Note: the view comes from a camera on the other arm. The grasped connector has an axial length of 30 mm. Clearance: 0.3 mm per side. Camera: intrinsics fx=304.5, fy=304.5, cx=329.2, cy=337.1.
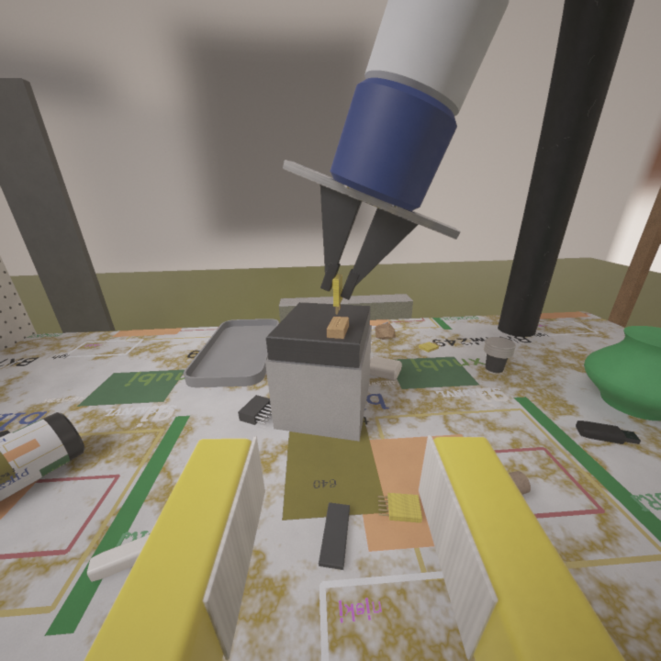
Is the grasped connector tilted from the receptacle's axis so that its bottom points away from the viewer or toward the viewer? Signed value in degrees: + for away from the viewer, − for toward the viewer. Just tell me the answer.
0
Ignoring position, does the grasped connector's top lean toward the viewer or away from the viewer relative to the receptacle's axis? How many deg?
0°
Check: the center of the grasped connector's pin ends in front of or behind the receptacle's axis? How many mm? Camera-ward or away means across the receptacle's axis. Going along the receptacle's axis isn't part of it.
Hard to tell from this view: somewhere between 6.0 mm in front and 4.0 mm behind. A closer look or another angle would help.
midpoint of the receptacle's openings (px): [338, 322]
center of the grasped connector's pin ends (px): [338, 311]
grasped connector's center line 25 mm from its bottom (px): [337, 282]
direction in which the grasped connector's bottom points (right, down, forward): [0.02, 0.91, 0.42]
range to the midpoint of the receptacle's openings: 26.4 cm
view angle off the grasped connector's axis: 70°
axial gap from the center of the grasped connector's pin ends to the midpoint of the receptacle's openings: 10.5 mm
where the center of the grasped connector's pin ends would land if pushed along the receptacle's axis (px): [338, 322]
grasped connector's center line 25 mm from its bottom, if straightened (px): [337, 282]
